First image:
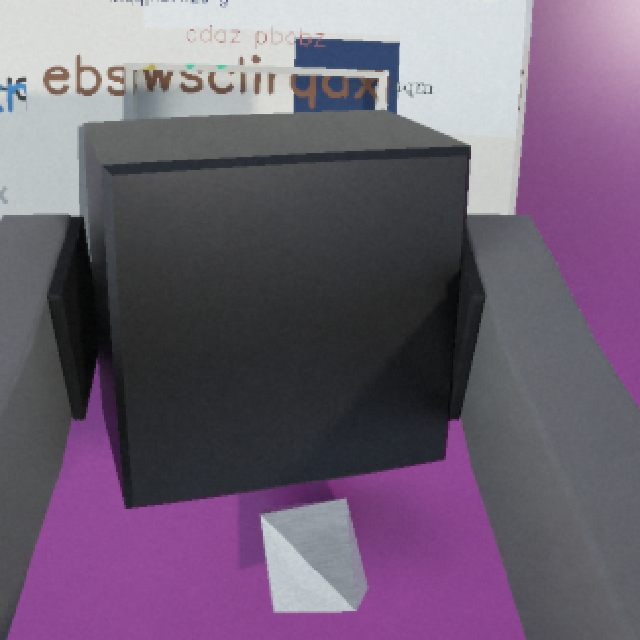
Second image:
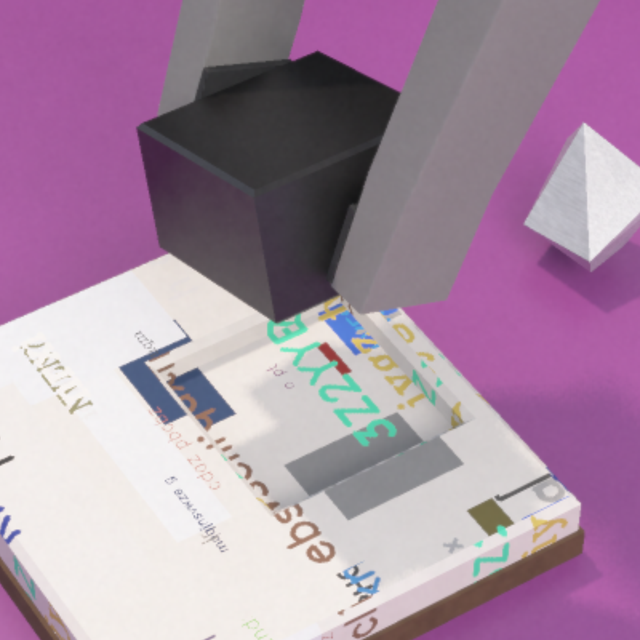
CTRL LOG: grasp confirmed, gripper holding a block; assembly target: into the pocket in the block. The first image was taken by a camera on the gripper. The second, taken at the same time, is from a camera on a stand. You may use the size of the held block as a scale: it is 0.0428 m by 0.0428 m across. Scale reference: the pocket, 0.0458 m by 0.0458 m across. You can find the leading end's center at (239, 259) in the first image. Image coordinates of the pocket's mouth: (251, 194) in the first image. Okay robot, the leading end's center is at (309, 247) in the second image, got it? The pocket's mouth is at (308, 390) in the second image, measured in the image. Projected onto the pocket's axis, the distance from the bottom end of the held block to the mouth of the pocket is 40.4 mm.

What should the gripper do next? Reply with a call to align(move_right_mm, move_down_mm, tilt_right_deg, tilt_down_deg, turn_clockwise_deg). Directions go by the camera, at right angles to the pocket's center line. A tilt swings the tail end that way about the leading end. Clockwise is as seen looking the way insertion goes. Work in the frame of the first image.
align(-0.7, 0.1, -18, -1, 2)
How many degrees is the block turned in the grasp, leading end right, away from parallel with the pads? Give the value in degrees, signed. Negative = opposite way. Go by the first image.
-15
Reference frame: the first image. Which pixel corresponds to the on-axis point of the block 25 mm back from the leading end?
(289, 325)
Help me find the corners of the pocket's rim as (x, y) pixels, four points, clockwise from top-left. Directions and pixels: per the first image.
(131, 71), (379, 79), (365, 313), (133, 302)
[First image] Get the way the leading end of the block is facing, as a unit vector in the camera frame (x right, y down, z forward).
[-0.27, -0.31, 0.91]
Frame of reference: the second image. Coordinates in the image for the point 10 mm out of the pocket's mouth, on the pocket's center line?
(309, 356)
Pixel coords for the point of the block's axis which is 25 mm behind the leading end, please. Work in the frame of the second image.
(290, 132)
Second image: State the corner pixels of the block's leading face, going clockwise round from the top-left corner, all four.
(166, 250), (337, 176), (455, 243), (277, 324)
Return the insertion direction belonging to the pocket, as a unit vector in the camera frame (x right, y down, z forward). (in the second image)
[0.00, 0.70, 0.71]
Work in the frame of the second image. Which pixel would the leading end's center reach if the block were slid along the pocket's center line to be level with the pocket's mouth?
(306, 388)
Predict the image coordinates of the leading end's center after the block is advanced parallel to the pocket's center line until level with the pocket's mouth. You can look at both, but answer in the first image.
(254, 194)
